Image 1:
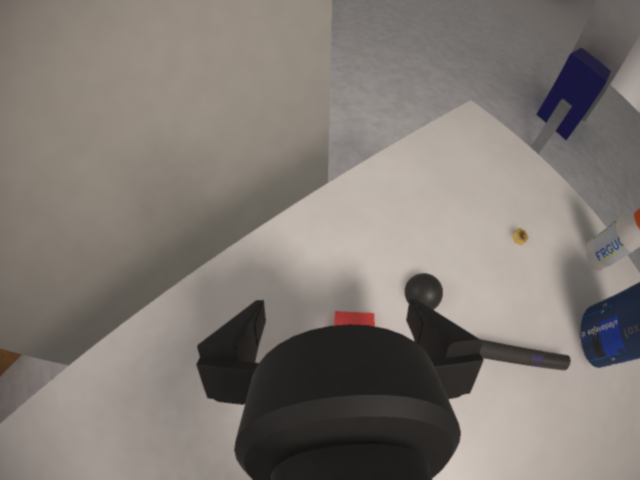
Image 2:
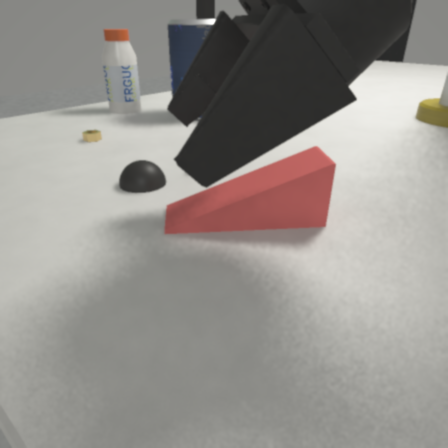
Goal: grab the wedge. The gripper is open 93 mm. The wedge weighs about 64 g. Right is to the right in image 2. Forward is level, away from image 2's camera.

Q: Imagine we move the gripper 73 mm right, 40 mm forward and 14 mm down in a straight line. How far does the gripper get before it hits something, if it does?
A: All the way
